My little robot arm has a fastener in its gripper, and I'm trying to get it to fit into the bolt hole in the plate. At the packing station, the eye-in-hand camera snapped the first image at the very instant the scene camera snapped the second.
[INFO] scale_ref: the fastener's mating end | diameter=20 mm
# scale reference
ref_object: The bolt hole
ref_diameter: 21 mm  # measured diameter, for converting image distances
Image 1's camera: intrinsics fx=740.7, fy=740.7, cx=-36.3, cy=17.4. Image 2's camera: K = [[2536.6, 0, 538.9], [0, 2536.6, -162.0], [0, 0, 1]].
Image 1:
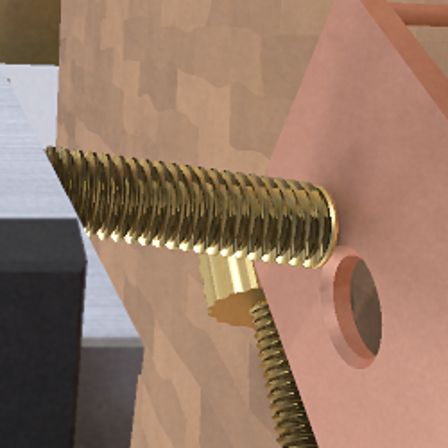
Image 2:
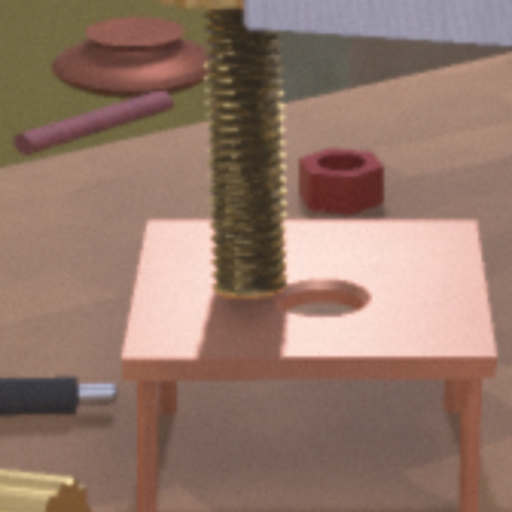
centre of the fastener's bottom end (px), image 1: [316, 225]
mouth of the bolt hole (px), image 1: [348, 305]
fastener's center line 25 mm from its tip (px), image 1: [212, 211]
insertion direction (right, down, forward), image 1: [1.00, 0.04, 0.01]
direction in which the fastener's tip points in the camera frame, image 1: [0.99, 0.15, 0.05]
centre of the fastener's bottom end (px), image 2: [250, 288]
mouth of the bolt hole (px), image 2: [322, 297]
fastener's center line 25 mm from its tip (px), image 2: [247, 192]
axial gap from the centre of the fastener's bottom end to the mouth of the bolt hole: 1.2 mm
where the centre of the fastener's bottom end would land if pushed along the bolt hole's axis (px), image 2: [250, 292]
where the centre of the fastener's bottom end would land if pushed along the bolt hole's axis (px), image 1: [321, 225]
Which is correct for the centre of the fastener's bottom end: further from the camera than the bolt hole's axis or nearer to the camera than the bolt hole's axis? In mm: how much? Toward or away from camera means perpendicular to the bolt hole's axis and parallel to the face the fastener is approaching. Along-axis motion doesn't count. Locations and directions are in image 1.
8.2 mm further
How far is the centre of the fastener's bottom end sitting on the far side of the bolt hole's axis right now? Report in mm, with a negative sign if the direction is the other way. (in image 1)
8.2
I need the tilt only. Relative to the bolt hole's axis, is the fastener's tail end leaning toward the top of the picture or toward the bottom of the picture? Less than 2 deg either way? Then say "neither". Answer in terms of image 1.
up
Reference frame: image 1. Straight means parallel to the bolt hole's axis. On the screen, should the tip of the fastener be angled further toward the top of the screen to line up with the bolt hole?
Yes
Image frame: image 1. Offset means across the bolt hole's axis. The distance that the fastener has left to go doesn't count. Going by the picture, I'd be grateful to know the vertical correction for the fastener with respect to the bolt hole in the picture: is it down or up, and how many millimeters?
Down, 16.9 mm
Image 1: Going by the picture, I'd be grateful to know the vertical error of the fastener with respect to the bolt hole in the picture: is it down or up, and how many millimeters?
Up, 16.9 mm
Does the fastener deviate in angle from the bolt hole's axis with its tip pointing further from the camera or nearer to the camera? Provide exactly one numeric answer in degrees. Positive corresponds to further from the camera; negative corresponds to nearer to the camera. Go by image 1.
4
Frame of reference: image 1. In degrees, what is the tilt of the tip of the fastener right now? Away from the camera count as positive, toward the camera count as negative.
+4°
